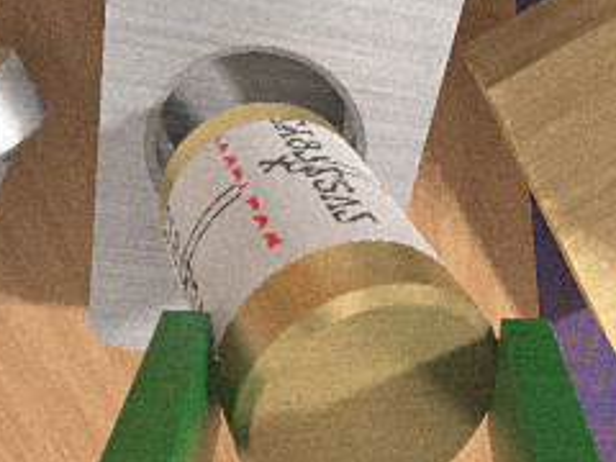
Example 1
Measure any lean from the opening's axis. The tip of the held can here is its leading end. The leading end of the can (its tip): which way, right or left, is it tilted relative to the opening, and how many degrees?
Left, 12°
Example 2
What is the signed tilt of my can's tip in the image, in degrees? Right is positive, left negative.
-12°
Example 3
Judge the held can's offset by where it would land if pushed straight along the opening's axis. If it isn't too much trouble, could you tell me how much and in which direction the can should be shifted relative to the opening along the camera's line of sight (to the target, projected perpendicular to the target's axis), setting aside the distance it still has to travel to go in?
4.1 mm toward the camera
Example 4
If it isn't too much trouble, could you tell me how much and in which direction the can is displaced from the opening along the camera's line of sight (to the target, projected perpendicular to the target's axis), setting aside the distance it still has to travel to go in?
4.1 mm away from the camera
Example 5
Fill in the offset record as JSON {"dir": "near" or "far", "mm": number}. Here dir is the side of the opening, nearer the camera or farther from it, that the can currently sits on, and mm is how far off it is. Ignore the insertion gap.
{"dir": "far", "mm": 4.1}
